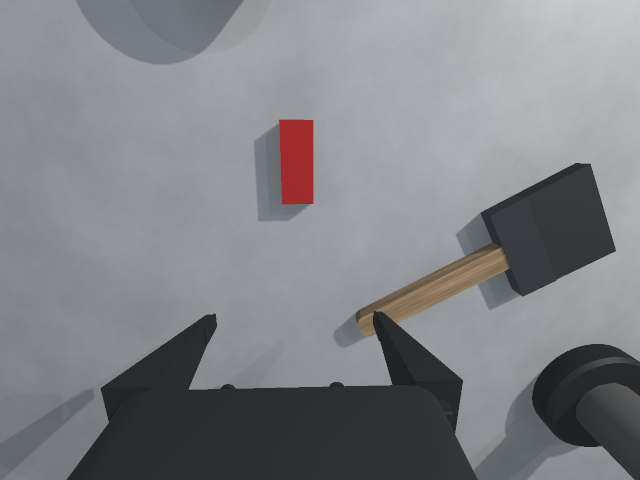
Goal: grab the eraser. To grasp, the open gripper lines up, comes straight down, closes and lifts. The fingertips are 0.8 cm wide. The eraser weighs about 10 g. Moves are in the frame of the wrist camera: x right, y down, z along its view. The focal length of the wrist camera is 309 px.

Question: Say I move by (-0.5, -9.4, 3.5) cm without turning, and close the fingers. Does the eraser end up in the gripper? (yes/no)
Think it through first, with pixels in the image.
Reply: Open fingertips: (227, 163) and (357, 162)
Their height above the table: 0.7 cm
Way in: clear.
The fingers overlap it by 0.5 cm from their tips.
Width at the pads: 2.0 cm
Once gripped, the pads press on it head-on.
Weight: about 10 g
Center of mass: (297, 163), 0.0 cm horizontally from the middle of where it's gripped
The pads can hold that.
Answer: yes
